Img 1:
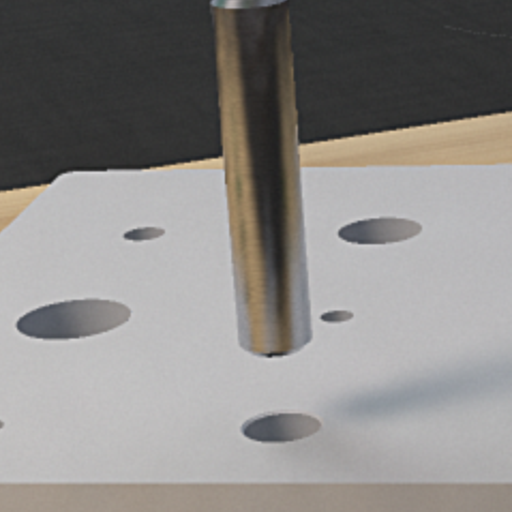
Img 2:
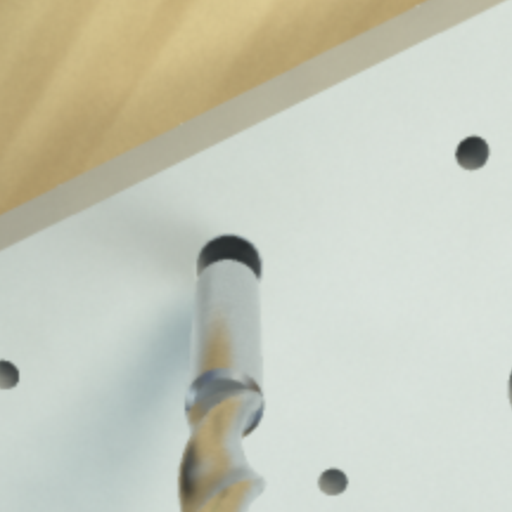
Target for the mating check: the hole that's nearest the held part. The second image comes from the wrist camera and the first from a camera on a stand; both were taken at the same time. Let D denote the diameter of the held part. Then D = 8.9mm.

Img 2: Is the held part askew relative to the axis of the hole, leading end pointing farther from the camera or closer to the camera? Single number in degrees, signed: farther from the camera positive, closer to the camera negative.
0
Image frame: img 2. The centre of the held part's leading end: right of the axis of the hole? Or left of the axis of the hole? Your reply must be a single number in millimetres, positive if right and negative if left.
0
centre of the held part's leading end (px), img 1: [276, 346]
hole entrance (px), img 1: [282, 425]
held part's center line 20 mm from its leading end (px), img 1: [263, 186]
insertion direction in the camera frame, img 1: [0.05, 0.97, 0.22]
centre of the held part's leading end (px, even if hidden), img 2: [227, 289]
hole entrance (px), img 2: [228, 268]
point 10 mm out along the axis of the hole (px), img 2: [227, 290]
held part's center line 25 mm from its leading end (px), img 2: [226, 352]
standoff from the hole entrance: 10 mm
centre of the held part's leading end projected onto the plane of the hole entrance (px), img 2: [228, 268]
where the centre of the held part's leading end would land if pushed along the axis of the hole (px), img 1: [282, 425]
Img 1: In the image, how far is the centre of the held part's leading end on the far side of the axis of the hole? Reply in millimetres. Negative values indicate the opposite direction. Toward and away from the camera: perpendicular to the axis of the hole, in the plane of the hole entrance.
0
